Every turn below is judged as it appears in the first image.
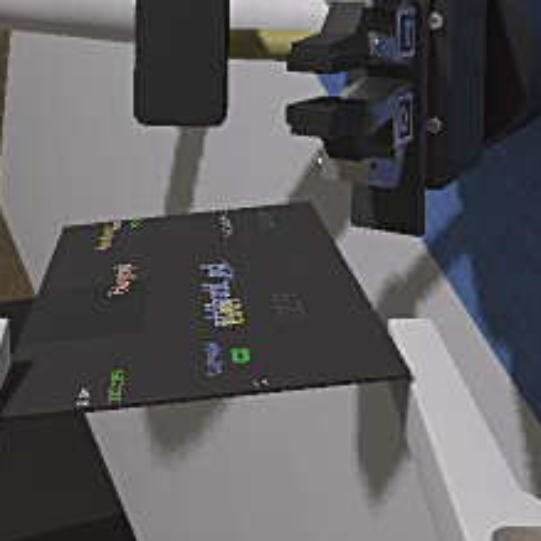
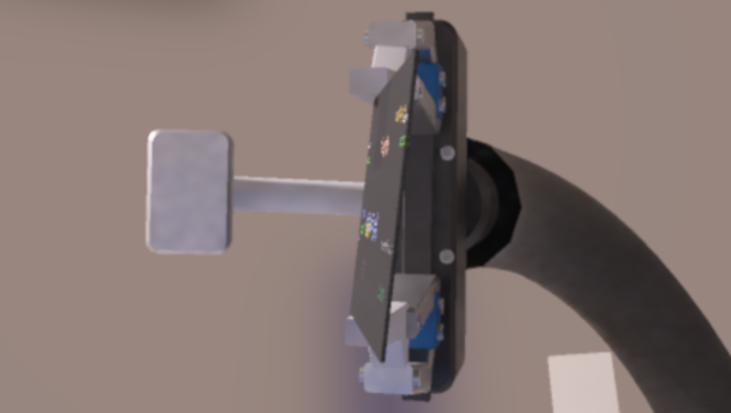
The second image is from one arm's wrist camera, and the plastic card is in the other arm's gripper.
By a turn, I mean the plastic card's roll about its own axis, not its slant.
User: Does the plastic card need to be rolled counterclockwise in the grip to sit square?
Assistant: No

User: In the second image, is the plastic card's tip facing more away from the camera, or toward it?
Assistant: Toward

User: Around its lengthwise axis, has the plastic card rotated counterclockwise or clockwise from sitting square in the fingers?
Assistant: Counterclockwise
